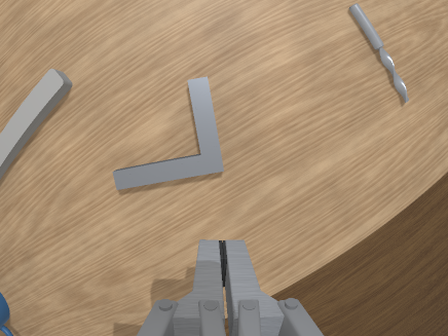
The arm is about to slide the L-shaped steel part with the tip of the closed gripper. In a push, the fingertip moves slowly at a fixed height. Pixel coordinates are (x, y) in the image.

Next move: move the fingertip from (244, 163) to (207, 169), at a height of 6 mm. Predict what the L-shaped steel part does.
It slides, and turns clockwise by about 20° (seen from above).

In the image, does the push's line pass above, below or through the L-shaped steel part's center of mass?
Below it

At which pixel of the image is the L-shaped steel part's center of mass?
(182, 148)
